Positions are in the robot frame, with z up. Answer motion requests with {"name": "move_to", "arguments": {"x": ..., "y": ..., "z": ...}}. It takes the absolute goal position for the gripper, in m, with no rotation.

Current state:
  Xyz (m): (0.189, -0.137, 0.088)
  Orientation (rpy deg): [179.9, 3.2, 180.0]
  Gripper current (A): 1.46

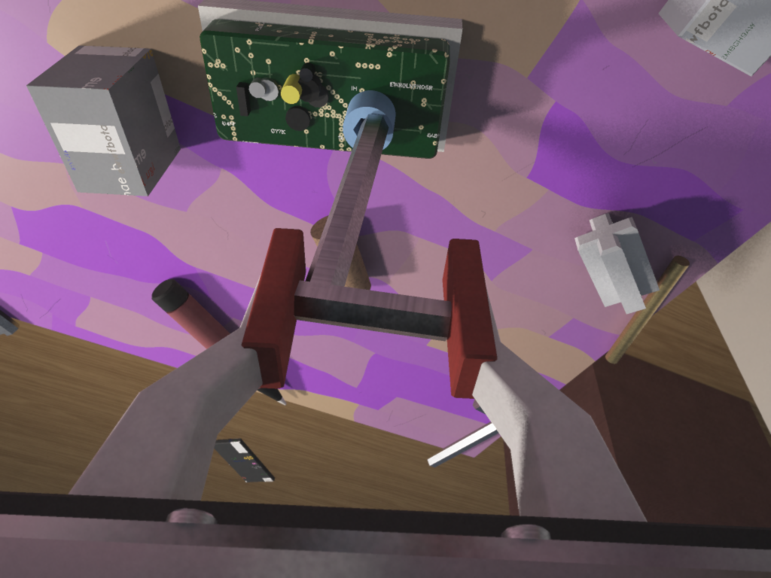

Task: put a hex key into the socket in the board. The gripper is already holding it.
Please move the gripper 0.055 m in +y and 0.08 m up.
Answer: {"name": "move_to", "arguments": {"x": 0.189, "y": -0.082, "z": 0.168}}

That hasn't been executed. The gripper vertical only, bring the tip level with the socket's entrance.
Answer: {"name": "move_to", "arguments": {"x": 0.189, "y": -0.137, "z": 0.088}}
